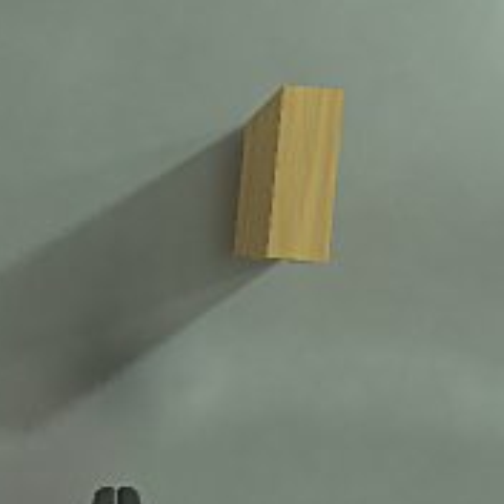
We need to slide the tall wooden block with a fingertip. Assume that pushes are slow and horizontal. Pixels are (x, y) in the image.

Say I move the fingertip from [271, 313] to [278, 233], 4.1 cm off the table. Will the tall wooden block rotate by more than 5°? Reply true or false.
false
